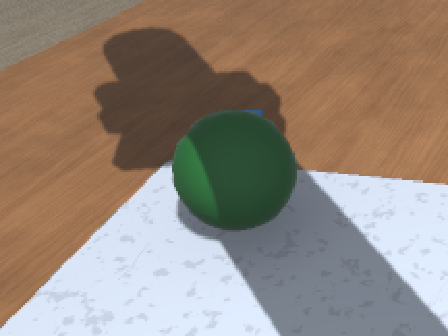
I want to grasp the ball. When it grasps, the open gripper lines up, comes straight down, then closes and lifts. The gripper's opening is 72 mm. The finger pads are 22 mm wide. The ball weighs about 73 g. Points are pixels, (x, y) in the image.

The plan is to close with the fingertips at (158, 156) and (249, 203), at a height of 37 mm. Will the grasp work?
Yes.
